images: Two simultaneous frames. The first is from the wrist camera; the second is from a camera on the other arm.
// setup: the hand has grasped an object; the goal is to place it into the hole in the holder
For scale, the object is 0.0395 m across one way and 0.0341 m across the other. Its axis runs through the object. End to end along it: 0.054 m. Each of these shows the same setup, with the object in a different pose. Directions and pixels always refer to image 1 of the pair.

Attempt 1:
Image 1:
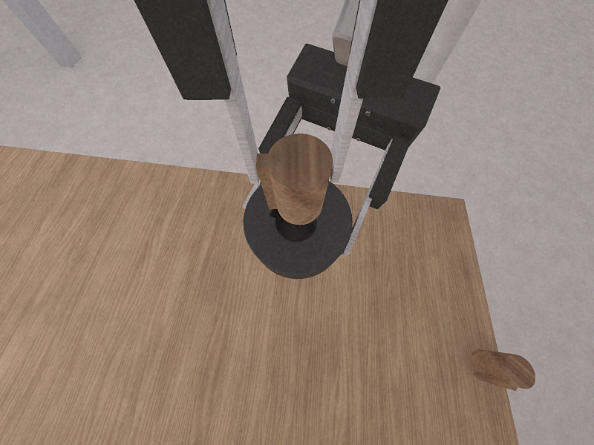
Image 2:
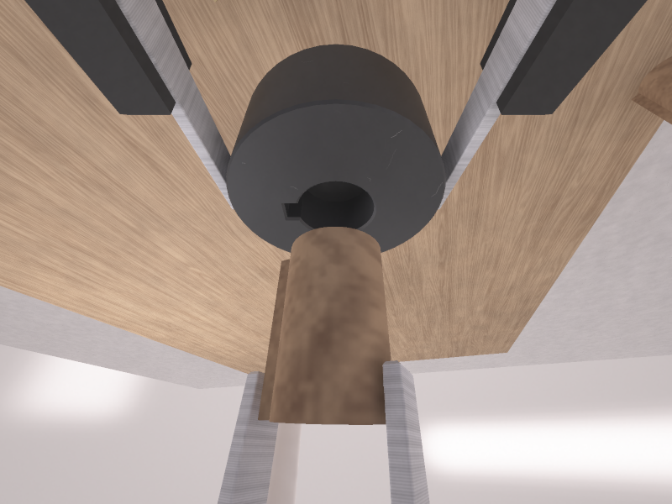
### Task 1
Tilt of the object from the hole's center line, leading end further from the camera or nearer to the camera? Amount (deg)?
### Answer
0°
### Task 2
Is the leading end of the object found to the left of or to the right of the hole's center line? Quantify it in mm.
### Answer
right, 2.2 mm
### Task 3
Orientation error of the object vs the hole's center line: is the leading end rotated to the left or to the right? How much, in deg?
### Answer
right, 1°
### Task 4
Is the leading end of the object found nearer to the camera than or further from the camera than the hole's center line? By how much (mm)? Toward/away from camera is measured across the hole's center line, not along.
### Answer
further, 4.7 mm

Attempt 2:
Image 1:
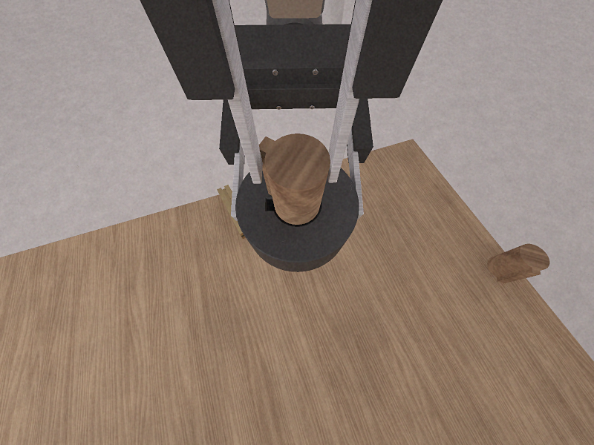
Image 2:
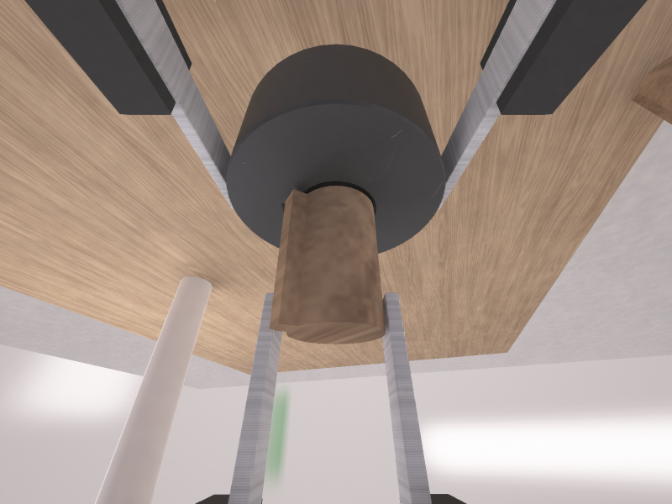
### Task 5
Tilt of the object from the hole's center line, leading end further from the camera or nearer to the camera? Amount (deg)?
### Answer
further, 2°
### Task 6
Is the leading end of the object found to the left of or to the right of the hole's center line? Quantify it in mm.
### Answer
0.0 mm
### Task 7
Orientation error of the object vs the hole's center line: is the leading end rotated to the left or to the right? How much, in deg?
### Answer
0°
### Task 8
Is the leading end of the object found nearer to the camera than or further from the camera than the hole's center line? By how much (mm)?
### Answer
further, 0.2 mm

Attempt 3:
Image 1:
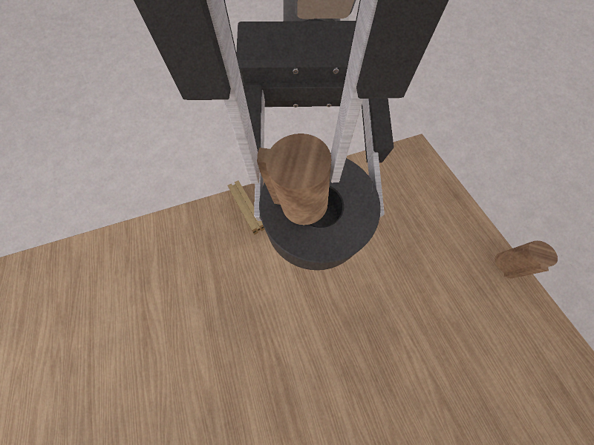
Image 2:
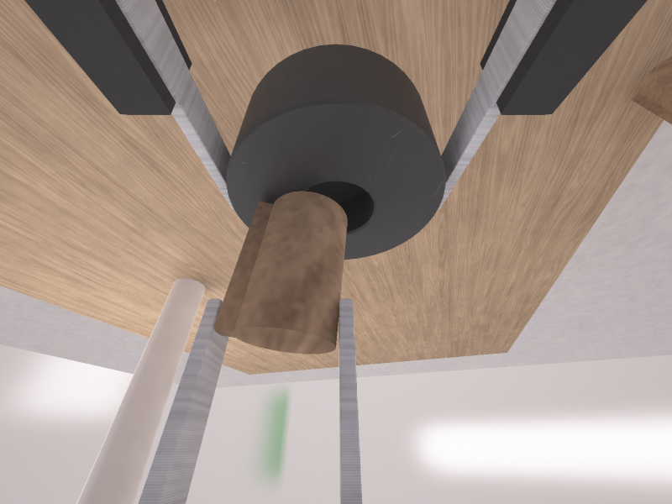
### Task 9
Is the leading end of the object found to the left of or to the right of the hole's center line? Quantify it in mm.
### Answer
left, 11.4 mm
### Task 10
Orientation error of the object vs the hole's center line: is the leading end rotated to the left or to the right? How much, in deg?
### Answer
right, 5°
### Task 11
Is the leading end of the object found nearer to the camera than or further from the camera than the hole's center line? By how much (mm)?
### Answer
nearer, 2.6 mm

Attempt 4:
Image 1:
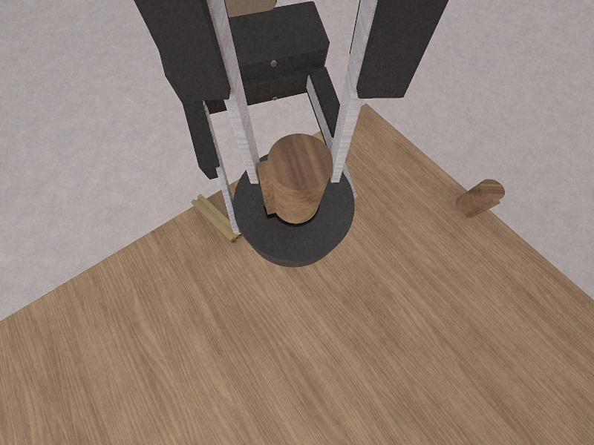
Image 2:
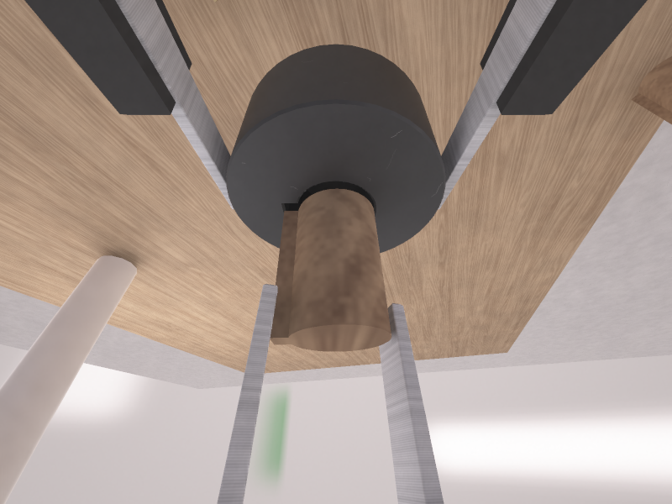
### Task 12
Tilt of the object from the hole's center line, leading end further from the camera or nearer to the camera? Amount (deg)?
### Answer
nearer, 1°
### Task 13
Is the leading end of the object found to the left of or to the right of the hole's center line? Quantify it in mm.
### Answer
right, 0.1 mm
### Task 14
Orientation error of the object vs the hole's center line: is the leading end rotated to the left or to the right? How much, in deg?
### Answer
left, 1°
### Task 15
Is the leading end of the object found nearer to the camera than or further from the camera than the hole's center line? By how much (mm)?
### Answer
further, 0.2 mm
